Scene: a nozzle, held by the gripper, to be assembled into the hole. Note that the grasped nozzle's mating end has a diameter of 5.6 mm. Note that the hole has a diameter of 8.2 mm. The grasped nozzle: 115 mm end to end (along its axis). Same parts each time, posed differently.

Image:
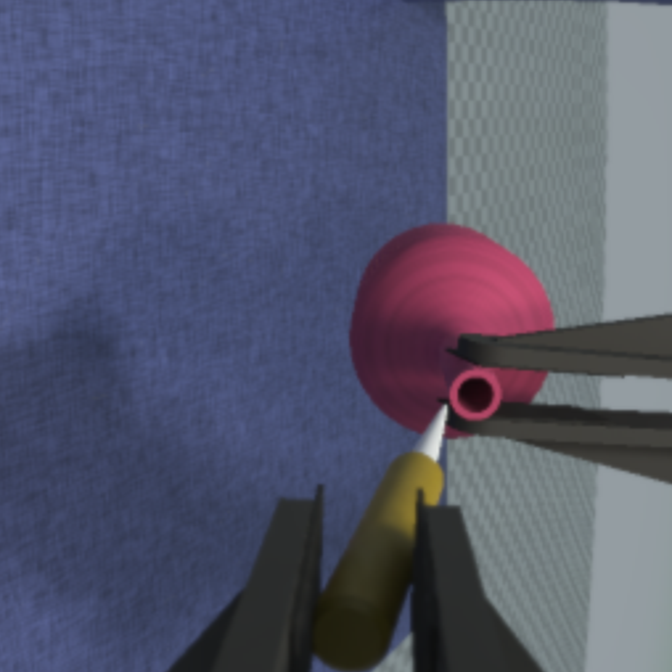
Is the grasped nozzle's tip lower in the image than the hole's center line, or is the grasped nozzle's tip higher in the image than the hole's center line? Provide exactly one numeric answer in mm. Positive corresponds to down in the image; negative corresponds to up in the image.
-1.4
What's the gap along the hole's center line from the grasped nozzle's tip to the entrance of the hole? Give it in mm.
Can't tell exactly from nearly end-on: probably 12 to 38 mm. A side view would help.

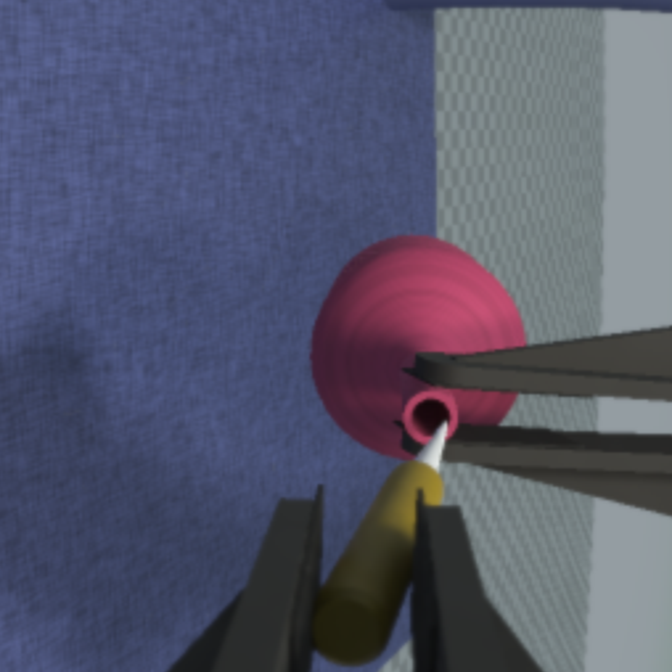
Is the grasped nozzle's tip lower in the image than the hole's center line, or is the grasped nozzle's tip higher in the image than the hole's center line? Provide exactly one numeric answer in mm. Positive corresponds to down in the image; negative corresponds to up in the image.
0.6
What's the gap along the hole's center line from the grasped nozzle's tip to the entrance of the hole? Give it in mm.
Can't tell exactly from nearly end-on: probably 0 to 21 mm. A side view would help.

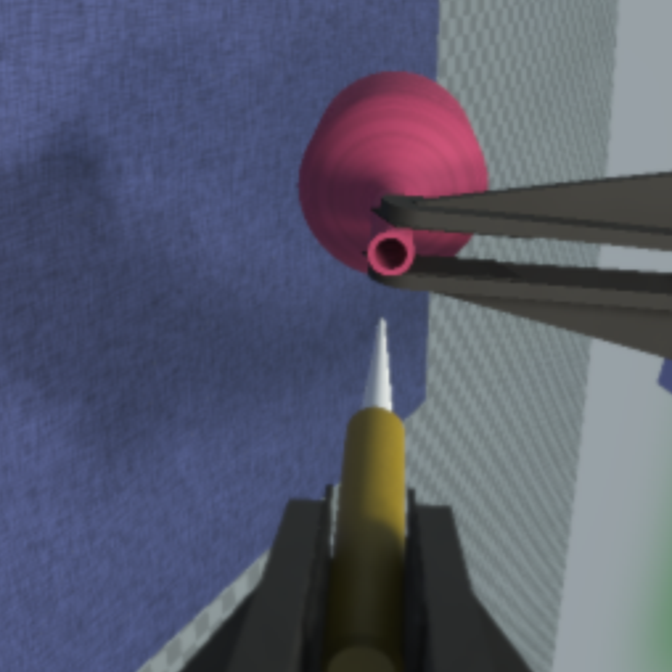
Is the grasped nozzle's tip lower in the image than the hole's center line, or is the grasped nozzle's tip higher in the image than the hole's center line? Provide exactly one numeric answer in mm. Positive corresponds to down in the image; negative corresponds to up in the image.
-1.2
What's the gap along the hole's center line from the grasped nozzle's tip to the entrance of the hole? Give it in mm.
Can't tell exactly at this size: probably 48 to 77 mm. A closer look would help.

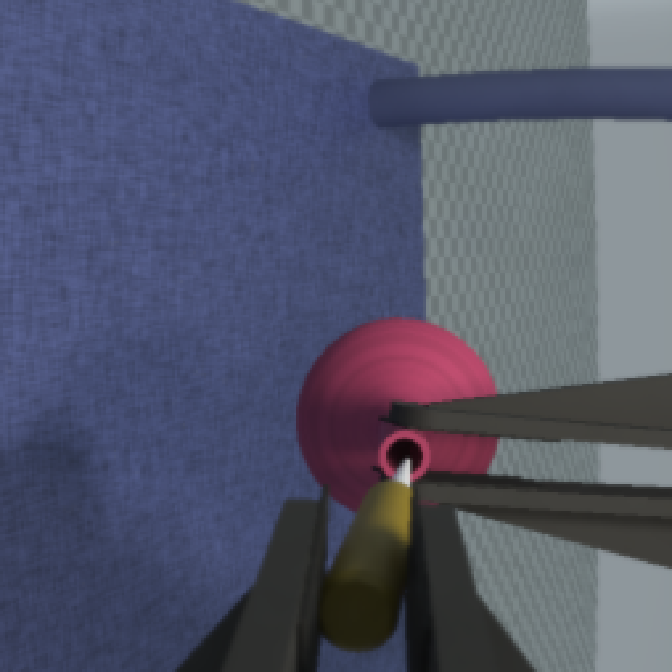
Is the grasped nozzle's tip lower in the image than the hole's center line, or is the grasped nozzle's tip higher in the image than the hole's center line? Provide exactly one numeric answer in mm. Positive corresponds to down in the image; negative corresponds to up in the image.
-1.4
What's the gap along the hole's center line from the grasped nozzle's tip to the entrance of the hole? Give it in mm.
Can't tell exactly from nearly end-on: probably 11 to 37 mm. A side view would help.

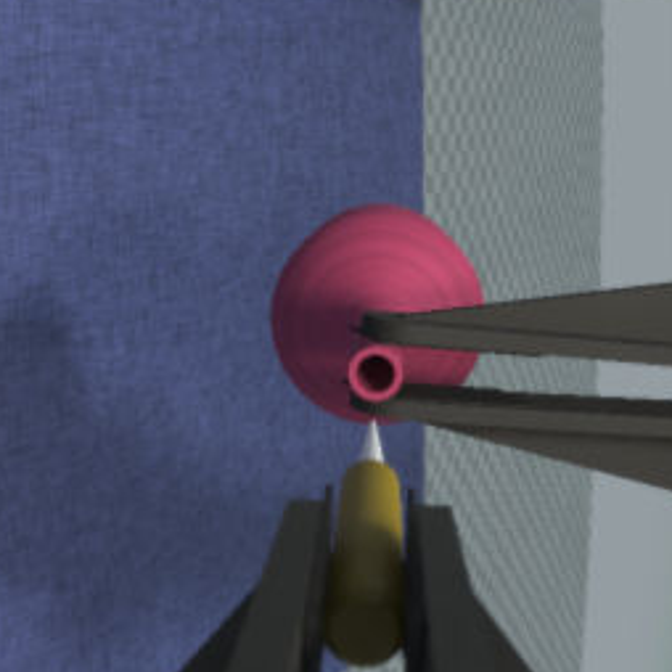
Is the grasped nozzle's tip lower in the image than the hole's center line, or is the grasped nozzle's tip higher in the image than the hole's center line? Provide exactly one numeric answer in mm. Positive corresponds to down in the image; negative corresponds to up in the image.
8.9
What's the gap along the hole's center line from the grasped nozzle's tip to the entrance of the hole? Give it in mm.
Can't tell exactly from nearly end-on: probably 0 to 23 mm. A side view would help.

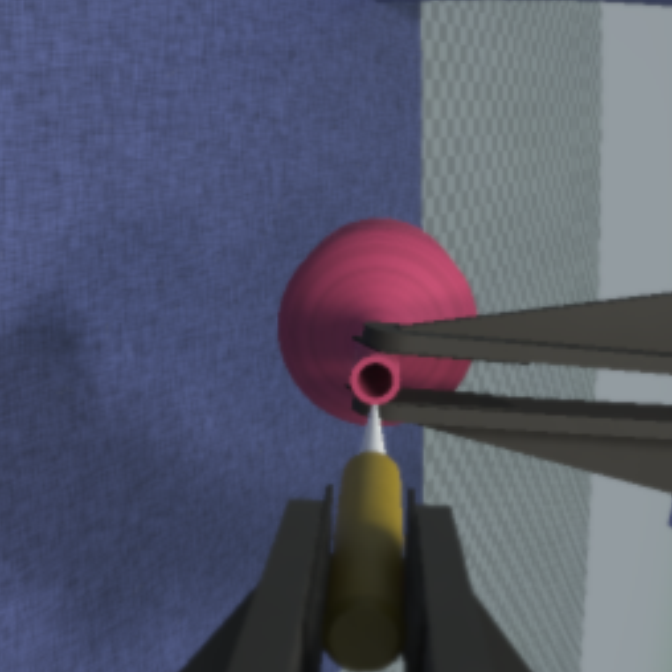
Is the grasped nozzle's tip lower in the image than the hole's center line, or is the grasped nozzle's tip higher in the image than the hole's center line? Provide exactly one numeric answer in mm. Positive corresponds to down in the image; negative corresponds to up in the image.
0.0
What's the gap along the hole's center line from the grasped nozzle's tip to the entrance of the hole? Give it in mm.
Can't tell exactly from nearly end-on: probably 21 to 47 mm. A side view would help.
